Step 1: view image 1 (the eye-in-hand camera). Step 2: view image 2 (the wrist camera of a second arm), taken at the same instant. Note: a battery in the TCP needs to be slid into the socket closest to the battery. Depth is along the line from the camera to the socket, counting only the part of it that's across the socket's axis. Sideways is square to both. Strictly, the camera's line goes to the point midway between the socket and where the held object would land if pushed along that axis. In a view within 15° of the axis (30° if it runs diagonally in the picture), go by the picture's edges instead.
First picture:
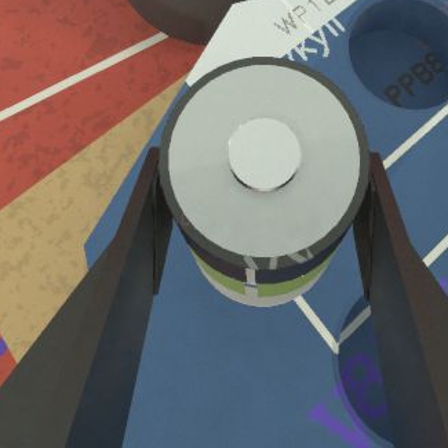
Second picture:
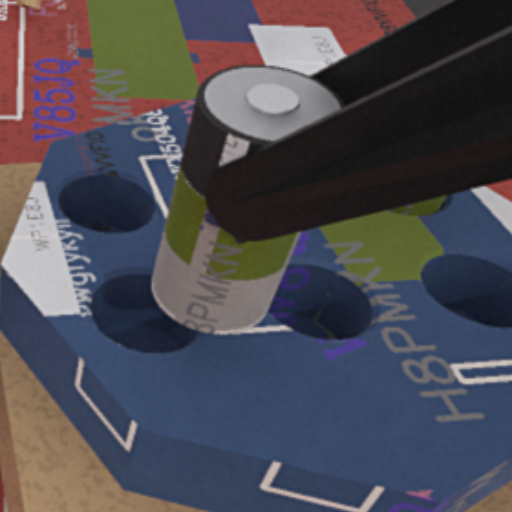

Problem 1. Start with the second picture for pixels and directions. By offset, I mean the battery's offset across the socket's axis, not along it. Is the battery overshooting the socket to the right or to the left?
right

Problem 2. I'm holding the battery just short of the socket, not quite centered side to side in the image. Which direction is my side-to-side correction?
Leftward.

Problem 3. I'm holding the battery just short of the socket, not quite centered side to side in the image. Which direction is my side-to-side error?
Rightward.

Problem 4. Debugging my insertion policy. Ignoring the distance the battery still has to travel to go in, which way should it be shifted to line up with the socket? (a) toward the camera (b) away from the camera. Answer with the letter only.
b

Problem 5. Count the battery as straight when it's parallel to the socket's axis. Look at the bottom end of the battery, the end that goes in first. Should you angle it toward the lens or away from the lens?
toward

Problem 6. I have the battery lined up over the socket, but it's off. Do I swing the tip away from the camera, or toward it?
Toward the camera.

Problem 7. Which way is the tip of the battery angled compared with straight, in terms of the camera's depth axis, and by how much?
Away from the camera, 3°
